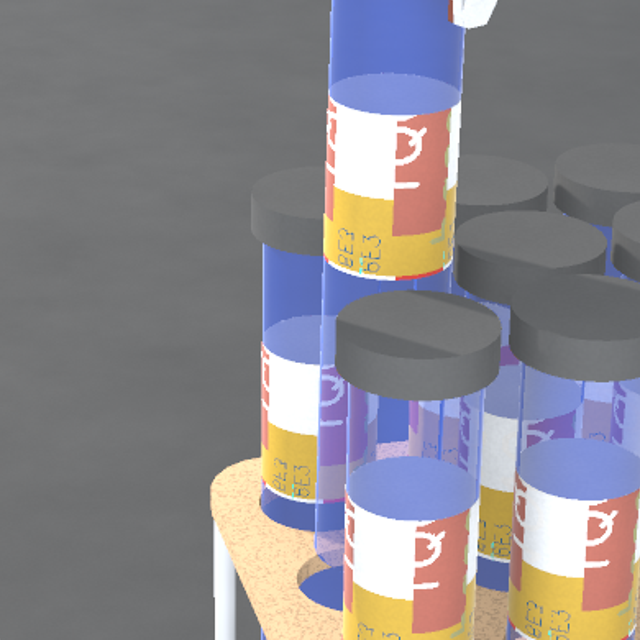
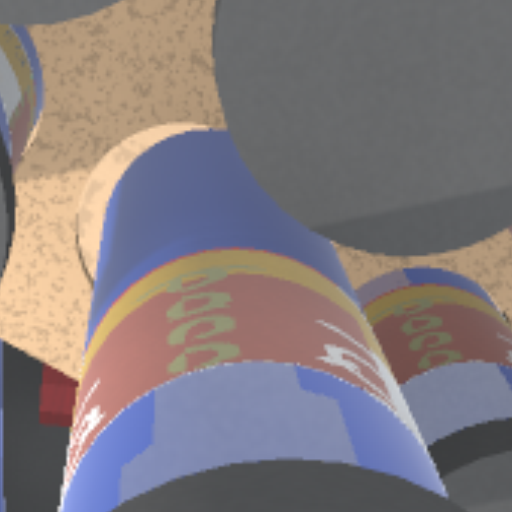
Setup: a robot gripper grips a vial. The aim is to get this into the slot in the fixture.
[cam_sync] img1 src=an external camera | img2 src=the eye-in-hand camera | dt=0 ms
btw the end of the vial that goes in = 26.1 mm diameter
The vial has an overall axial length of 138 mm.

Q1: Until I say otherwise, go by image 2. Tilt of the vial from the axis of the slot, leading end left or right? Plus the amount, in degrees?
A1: 0°
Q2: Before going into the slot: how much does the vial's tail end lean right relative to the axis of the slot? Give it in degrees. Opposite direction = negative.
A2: 0
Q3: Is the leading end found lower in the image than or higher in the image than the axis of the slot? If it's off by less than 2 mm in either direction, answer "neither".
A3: neither
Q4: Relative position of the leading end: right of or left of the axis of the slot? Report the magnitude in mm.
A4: right, 3 mm
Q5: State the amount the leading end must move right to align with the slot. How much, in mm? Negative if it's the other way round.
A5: -3
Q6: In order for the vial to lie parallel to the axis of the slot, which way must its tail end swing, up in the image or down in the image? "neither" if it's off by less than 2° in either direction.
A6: neither
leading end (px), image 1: (375, 550)
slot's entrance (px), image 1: (359, 579)
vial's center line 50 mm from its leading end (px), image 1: (384, 337)
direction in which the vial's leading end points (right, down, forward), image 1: [-0.03, 0.92, 0.38]
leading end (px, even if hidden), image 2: (211, 238)
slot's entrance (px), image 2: (184, 234)
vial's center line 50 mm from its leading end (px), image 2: (226, 346)
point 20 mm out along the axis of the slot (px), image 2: (186, 272)
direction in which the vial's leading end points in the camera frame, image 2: [-0.10, -0.39, 0.92]
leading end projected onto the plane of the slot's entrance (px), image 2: (209, 224)
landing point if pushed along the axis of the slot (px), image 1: (374, 582)
